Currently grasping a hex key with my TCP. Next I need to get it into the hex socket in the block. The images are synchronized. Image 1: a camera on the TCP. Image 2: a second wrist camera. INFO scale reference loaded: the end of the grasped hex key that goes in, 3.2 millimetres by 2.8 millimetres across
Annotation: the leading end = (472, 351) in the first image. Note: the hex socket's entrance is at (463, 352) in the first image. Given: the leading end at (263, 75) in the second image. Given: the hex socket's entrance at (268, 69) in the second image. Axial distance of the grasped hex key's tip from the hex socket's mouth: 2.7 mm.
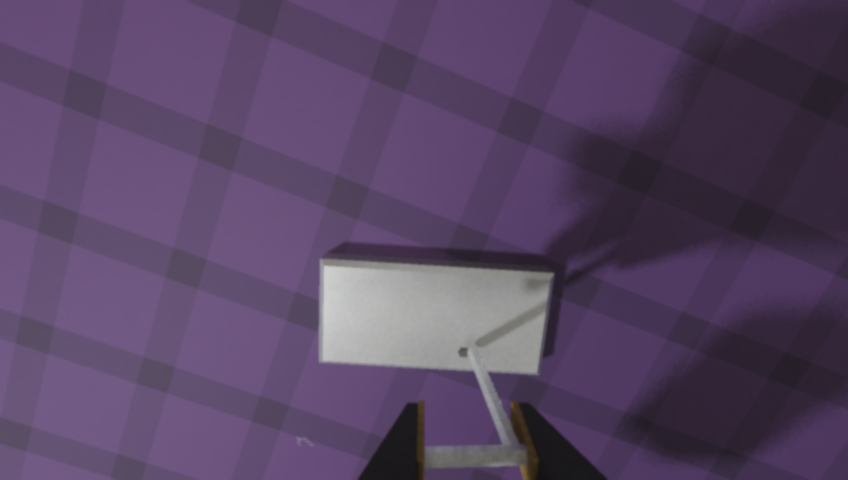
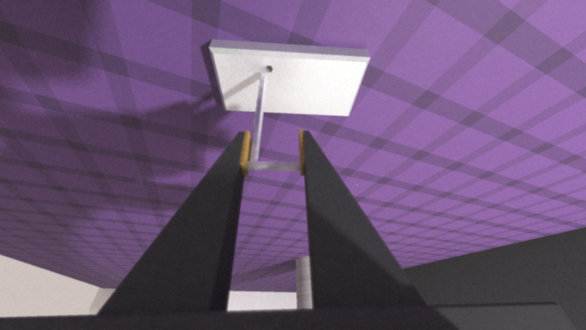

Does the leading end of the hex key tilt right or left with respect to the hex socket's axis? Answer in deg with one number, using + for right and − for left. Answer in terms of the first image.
-3
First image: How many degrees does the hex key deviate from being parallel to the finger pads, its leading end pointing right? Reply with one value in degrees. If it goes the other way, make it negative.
-2
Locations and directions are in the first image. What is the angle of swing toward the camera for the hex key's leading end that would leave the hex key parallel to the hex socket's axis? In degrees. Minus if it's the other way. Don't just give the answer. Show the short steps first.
If it were straight, the hex key would be seen about 29° from end-on
It's seen about 24° from end-on
Its back end leans 29 - 24 = 5° toward the camera, so its leading end points away from the camera
So: +5
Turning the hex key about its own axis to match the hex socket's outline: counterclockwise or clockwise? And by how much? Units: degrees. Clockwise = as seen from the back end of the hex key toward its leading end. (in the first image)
clockwise, 4°
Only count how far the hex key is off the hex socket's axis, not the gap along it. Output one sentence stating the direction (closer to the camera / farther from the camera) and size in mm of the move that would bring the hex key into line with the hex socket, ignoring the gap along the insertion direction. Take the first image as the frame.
Move it 0.9 mm farther from the camera.
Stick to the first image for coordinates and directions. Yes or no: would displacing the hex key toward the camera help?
No
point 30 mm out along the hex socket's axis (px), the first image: (479, 419)
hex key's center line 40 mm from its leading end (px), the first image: (508, 436)
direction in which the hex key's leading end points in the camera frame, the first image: [-0.04, -0.10, 0.99]
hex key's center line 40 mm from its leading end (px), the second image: (254, 152)
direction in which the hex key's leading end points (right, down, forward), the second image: [0.01, -0.87, 0.49]
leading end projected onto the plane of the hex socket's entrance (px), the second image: (264, 72)
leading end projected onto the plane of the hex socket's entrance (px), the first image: (471, 347)
